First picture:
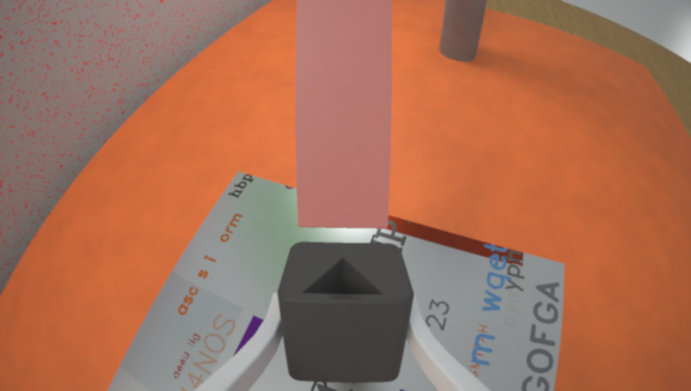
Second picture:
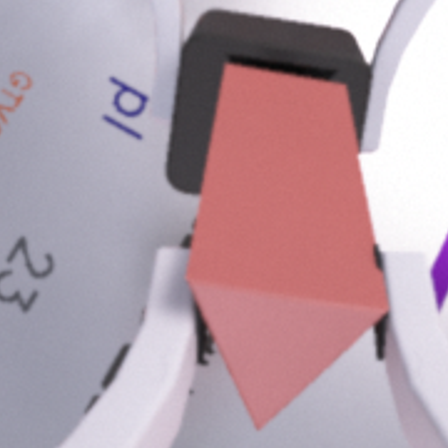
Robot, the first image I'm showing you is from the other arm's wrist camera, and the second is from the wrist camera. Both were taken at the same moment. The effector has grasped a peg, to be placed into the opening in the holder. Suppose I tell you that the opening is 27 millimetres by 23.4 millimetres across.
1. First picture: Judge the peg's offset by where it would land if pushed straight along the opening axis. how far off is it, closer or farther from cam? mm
closer, 2.8 mm
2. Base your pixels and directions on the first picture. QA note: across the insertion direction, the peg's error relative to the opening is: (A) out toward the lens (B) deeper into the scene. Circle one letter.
A
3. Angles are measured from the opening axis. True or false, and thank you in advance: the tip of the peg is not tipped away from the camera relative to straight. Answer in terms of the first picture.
True
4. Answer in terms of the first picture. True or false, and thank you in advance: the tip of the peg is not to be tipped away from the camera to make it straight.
False
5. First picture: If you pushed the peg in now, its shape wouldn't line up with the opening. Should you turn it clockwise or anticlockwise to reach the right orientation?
Turn it anticlockwise.
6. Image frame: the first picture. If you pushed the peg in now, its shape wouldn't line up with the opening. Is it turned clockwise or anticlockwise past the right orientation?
It's turned clockwise past it.
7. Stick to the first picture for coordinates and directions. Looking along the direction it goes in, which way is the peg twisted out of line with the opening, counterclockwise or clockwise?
It's twisted 2° clockwise out of line.
